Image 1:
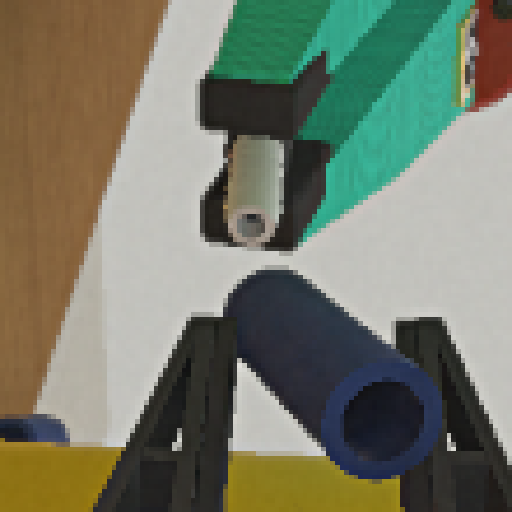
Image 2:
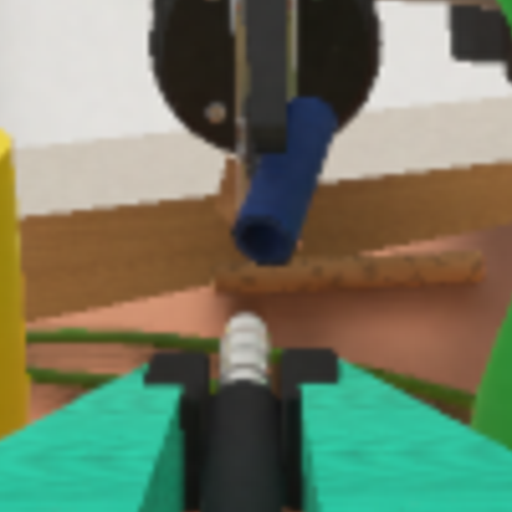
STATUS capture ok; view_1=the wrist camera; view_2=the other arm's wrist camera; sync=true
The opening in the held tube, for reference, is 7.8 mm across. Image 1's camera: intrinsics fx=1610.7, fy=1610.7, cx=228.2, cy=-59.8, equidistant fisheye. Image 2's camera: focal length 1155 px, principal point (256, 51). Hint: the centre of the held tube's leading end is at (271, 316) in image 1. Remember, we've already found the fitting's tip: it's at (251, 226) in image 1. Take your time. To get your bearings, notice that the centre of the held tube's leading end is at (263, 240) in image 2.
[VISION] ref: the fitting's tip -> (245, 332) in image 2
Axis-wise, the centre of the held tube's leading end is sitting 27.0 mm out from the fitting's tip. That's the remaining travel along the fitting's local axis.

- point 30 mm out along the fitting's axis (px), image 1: (239, 351)
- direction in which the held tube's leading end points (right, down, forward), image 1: [-0.24, -0.03, 0.97]
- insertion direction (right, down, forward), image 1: [0.05, -0.30, 0.95]
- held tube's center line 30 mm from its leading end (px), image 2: (300, 140)
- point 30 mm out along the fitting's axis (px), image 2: (247, 252)
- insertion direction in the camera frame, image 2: [0.00, 0.23, -0.97]
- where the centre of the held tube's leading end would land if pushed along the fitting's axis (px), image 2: (264, 310)
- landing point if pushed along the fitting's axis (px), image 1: (278, 206)
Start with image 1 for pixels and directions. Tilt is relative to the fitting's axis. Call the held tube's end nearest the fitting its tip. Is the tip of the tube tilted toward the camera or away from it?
away
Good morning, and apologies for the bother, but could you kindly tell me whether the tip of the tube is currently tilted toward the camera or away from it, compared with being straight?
Away
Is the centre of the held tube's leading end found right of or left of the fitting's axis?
right
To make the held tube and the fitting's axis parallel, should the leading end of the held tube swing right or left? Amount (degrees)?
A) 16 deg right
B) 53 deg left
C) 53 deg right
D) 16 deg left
A
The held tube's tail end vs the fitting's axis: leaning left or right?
right
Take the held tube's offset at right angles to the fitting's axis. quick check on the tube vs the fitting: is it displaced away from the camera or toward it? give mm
toward the camera, 3.1 mm
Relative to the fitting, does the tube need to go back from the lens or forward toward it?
Back from the lens, 3.1 mm.
